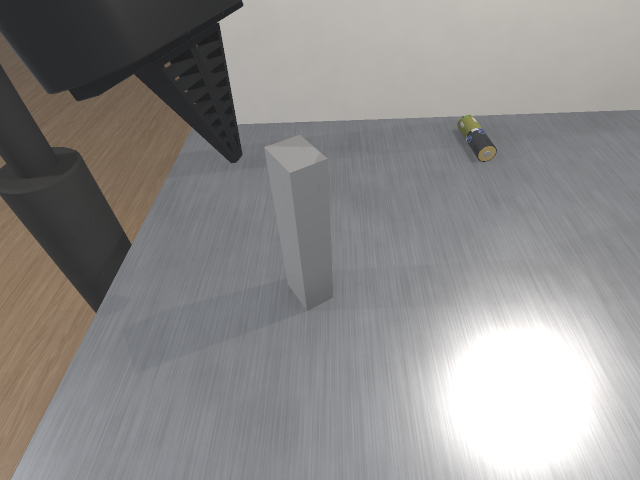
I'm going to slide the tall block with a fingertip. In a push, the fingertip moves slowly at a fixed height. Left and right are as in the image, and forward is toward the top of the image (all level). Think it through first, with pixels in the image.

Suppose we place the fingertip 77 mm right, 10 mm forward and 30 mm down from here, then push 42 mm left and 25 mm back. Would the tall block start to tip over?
Center of mass: [303, 233]
Path: [354, 182] to [294, 207]
The push is 82 mm up, and the edge of the base is 13 mm past the center of mass.
Tipping takes table friction over about 0.2, and most tables have more.
Answer: Yes.
